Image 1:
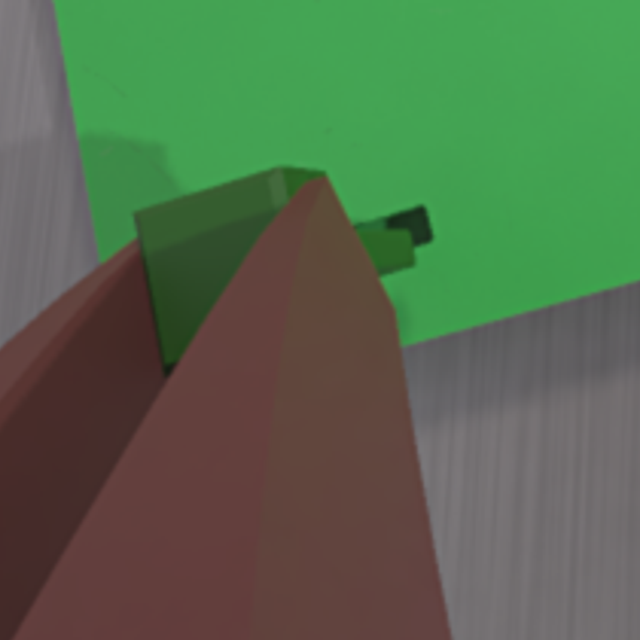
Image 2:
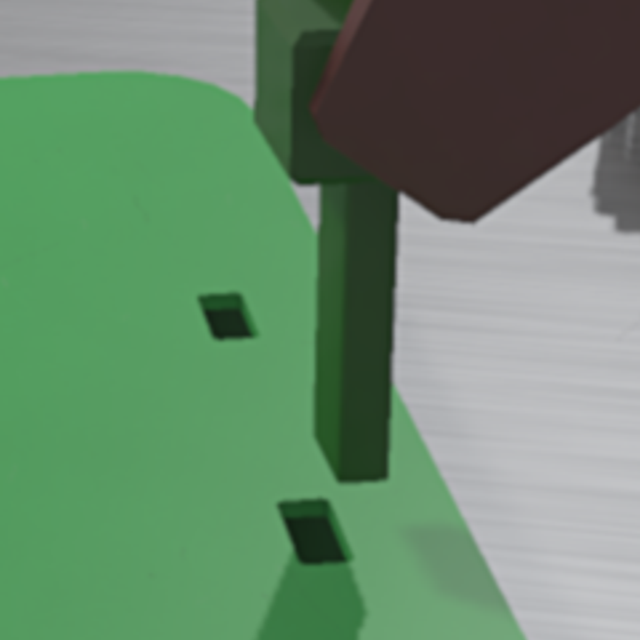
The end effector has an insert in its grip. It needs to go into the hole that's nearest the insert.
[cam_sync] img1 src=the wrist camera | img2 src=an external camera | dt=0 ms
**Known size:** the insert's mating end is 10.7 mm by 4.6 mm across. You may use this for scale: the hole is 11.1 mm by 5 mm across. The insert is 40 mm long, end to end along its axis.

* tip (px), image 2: [350, 455]
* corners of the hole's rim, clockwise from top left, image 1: [348, 226], [425, 202], [435, 241], [357, 265]
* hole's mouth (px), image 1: [391, 234]
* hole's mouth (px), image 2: [314, 530]
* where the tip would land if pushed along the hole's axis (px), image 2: [346, 529]
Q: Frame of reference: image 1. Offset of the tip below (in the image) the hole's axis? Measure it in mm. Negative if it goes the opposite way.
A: 2.8
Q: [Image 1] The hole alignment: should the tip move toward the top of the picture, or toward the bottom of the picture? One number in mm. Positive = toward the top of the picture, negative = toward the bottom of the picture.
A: 2.8
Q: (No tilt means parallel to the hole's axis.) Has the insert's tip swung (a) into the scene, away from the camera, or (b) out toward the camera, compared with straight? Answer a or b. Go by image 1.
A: a
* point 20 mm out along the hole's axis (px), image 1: [322, 238]
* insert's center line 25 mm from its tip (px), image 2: [358, 185]
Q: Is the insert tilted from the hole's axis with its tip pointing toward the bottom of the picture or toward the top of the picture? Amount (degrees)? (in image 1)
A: down, 1 degree
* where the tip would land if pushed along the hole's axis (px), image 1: [396, 256]
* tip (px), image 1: [372, 259]
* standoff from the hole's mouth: 7.5 mm
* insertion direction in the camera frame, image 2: [0.02, 0.88, 0.48]
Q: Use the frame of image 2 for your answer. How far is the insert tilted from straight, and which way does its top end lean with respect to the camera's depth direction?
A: 4 degrees, top end away from the camera
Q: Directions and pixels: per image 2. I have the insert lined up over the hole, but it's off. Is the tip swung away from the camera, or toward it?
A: Toward the camera.
